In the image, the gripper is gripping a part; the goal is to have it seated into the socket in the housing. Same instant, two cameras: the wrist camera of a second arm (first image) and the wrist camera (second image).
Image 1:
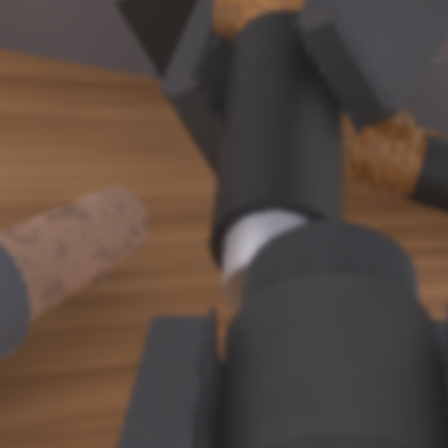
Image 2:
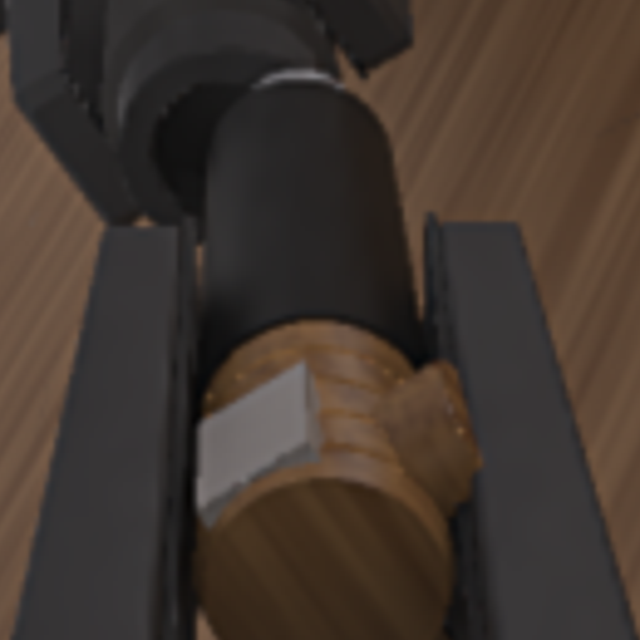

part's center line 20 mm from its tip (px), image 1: (281, 152)
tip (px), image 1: (273, 292)
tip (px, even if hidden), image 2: (298, 131)
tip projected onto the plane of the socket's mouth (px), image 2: (298, 128)
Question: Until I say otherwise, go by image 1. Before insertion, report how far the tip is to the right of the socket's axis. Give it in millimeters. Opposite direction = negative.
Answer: -6
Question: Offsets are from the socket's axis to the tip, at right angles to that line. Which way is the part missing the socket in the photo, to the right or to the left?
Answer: It's missing it to the left.
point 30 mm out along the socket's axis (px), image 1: (324, 96)
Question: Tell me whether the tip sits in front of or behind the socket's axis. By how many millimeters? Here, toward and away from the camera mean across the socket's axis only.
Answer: 2 mm behind
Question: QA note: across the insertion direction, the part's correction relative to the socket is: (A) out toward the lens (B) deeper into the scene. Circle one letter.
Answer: A
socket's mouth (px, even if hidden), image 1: (329, 282)
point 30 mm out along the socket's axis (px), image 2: (246, 391)
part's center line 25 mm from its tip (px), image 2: (308, 305)
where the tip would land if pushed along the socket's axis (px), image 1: (273, 296)
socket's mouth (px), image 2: (226, 150)
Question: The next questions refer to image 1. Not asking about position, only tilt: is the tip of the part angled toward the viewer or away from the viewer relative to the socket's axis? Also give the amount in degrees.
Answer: 4° away
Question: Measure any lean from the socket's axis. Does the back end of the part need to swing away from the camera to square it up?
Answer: Yes
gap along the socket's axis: 0 mm
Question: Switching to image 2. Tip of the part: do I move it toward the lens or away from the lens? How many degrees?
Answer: Toward the lens, 3°
